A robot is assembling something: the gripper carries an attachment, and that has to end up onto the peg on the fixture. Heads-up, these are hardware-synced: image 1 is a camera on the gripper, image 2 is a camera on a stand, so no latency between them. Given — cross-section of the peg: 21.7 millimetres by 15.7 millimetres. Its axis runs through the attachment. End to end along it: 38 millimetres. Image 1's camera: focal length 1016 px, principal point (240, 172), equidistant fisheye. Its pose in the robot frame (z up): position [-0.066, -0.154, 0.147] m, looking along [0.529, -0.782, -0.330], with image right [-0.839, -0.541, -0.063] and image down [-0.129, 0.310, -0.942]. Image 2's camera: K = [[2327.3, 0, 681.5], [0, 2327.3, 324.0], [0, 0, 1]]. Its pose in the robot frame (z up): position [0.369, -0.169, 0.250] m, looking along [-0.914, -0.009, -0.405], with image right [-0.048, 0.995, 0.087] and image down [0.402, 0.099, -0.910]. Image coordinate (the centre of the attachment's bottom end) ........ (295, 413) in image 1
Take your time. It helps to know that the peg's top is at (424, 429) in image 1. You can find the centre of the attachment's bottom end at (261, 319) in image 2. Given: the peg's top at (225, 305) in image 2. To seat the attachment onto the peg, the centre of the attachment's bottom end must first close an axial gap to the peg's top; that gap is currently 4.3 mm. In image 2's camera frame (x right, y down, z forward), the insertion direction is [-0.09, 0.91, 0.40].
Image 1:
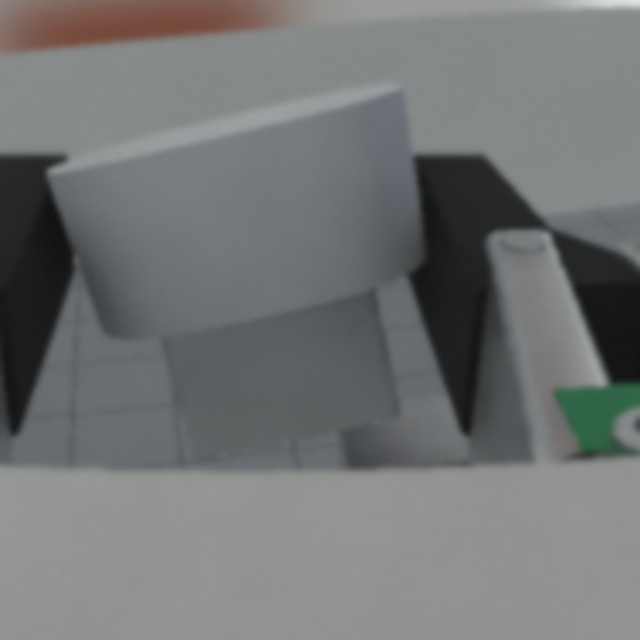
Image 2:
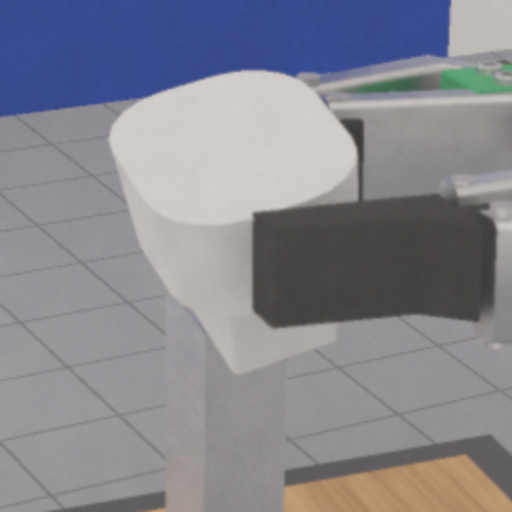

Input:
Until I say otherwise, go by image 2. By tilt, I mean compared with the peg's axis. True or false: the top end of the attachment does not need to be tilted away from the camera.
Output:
False

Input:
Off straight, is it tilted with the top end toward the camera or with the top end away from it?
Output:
Top toward

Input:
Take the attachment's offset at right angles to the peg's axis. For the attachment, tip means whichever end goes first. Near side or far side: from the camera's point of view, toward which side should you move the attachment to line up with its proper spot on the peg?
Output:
Far side

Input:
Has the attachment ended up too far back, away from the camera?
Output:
No

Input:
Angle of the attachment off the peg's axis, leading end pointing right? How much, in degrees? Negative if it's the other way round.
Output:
8

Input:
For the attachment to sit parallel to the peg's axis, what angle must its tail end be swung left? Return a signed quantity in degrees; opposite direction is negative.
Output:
-8
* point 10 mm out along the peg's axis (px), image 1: (426, 364)
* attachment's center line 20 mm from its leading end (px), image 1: (259, 265)
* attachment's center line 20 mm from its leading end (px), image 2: (246, 229)
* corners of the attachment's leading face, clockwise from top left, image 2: (184, 298), (286, 264), (341, 340), (235, 377)
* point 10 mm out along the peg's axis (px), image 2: (226, 255)
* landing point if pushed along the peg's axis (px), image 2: (261, 340)
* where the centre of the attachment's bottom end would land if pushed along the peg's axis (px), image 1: (297, 441)

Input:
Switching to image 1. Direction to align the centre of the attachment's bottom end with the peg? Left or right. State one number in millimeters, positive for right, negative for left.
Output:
17
